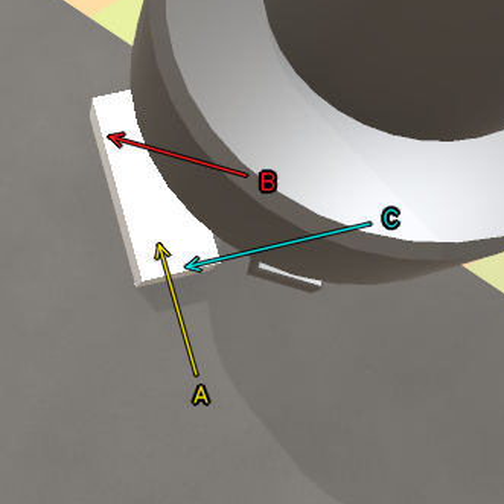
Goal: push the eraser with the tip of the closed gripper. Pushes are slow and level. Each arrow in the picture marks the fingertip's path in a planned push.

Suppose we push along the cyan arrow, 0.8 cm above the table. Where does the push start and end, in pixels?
From (369, 223) to (186, 266)

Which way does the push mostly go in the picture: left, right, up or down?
left

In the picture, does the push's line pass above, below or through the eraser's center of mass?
Below it

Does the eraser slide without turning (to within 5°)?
No.
